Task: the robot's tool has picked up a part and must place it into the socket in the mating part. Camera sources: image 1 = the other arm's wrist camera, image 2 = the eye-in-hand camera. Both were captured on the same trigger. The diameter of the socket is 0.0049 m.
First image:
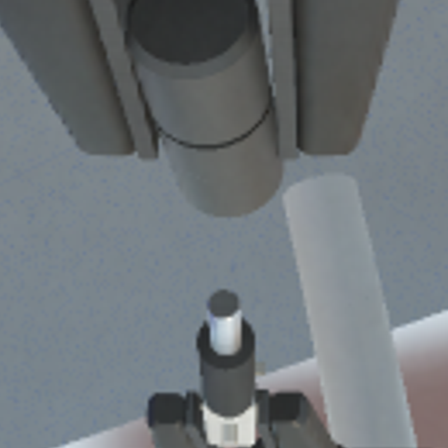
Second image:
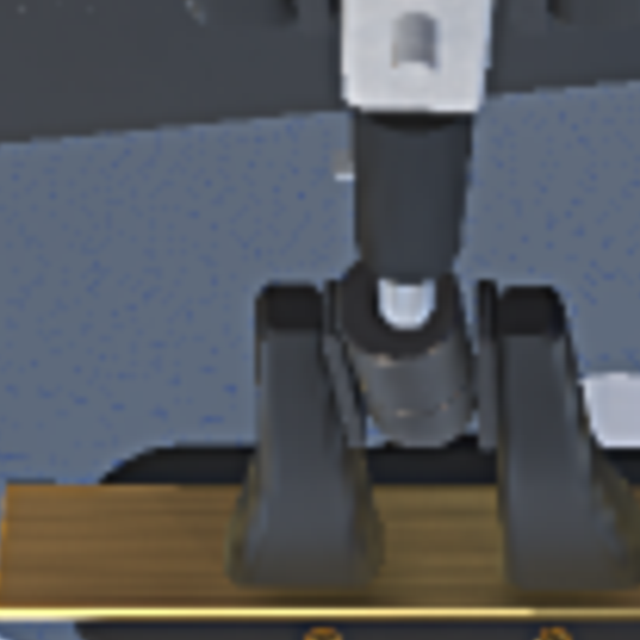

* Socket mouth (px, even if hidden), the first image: (230, 170)
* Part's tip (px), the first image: (223, 304)
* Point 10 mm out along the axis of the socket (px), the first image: (240, 208)
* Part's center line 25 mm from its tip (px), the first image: (227, 362)
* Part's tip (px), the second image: (406, 304)
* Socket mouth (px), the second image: (397, 302)
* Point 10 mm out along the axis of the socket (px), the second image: (387, 264)
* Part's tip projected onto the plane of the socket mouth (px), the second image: (427, 383)
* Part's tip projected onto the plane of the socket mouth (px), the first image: (199, 236)

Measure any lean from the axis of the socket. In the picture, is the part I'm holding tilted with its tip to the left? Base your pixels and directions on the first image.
No

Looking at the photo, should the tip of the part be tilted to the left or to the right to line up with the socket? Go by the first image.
To the left.

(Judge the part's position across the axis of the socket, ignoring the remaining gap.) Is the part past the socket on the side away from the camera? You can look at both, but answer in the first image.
No

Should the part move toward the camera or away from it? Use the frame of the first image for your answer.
away

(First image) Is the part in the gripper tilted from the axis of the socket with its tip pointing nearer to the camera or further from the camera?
Nearer

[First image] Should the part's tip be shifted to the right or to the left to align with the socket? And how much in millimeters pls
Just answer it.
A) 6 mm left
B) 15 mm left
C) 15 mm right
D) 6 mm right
D

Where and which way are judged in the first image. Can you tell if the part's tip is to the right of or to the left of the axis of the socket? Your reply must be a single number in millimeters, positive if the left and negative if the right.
+6
